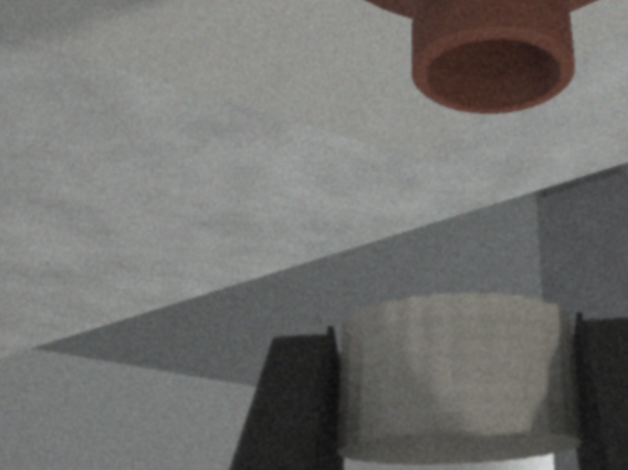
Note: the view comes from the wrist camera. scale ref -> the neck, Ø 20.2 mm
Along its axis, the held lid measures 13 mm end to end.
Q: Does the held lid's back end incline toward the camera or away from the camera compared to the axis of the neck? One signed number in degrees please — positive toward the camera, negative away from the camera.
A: 0
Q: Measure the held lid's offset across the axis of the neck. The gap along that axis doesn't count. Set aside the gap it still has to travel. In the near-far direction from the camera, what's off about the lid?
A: It's too far from the camera.
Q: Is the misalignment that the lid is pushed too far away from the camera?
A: Yes
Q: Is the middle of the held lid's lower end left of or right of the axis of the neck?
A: Left
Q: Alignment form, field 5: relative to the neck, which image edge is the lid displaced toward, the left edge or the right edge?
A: Left edge
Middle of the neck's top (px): (493,76)
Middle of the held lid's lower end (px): (457,326)
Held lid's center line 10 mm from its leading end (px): (459,422)
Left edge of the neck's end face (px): (414,78)
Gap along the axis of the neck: 29 mm
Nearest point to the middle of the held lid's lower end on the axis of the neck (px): (503,312)
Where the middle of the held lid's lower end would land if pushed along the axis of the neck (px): (453,97)
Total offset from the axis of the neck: 7 mm
